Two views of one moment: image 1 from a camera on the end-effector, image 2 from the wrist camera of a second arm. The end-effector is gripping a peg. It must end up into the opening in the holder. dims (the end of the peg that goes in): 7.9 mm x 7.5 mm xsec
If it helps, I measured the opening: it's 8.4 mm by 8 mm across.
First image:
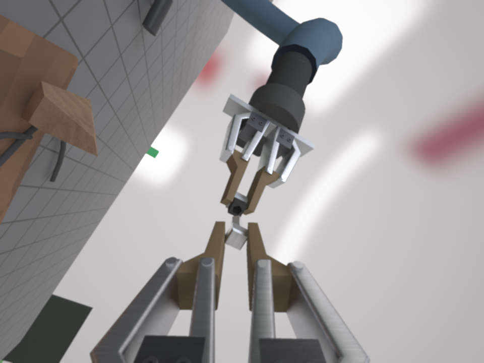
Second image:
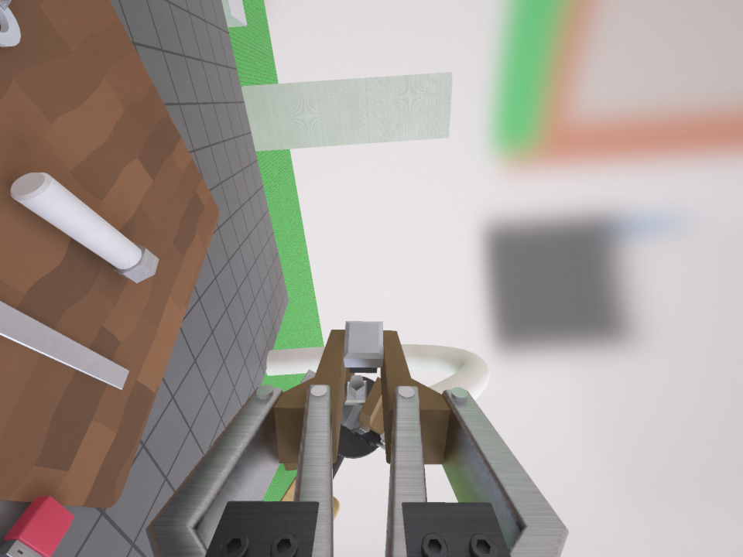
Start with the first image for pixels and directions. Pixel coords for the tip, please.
[236, 220]
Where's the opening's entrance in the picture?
[237, 210]
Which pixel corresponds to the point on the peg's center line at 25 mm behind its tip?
[236, 239]
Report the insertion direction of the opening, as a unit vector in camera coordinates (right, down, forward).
[-0.06, -0.29, 0.95]
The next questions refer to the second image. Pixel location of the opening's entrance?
[363, 359]
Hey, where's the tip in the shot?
[356, 382]
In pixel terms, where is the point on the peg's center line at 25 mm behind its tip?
[355, 394]
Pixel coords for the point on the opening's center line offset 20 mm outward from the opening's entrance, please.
[363, 373]
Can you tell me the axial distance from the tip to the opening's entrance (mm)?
25.5 mm
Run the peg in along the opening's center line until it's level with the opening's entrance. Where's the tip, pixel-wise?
[356, 365]
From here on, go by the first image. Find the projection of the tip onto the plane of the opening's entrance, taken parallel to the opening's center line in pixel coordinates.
[235, 205]
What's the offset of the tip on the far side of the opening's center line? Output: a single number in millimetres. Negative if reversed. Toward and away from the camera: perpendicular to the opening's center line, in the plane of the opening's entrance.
-4.1
